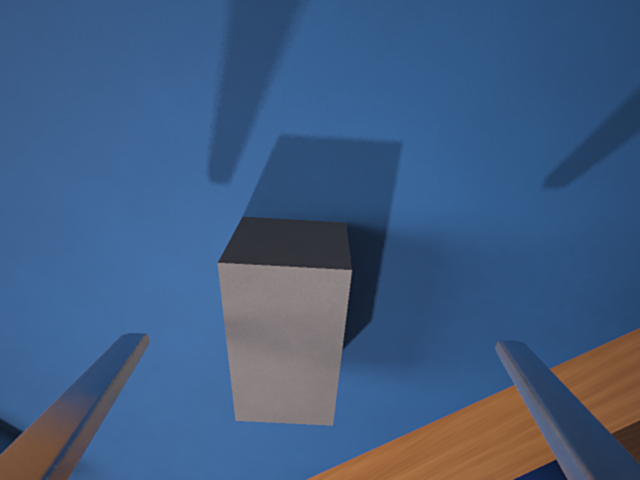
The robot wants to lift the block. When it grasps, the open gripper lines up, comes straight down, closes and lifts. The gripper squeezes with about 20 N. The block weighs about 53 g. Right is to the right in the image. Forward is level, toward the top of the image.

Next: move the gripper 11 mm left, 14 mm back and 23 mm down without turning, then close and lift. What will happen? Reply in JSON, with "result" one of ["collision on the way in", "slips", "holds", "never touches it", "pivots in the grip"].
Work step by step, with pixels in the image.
Open fingertips: (160, 317) and (421, 322)
Their height above the table: 11 mm
Way in: clear.
The fingers overlap it by 16 mm from their tips.
Width at the pads: 33 mm
Once gripped, the pads press on it head-on.
Weight: about 53 g
Center of mass: (289, 324), 1 mm horizontally from the middle of where it's gripped
The pads can hold that.
Answer: {"result": "holds"}
